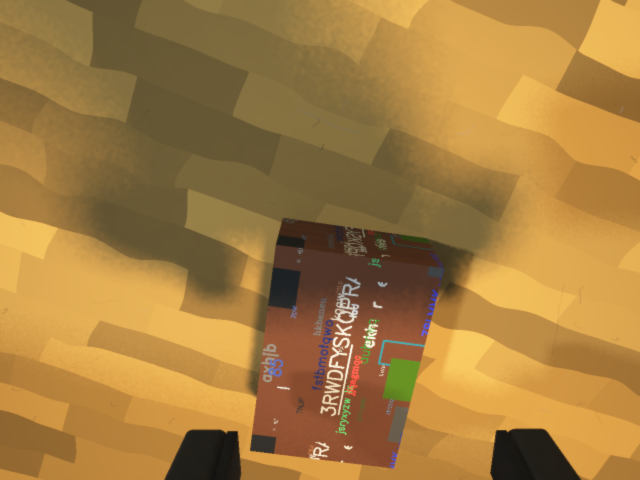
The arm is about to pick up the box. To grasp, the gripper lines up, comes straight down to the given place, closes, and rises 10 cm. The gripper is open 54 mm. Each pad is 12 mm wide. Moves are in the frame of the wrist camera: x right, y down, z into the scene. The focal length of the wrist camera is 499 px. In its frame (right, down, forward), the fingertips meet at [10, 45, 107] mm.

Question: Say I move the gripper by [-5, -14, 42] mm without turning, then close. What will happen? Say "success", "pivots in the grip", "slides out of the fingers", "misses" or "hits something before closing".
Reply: success

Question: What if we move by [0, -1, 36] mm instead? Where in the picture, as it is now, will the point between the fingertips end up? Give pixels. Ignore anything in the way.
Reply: [354, 395]

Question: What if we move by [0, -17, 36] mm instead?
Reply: [354, 338]
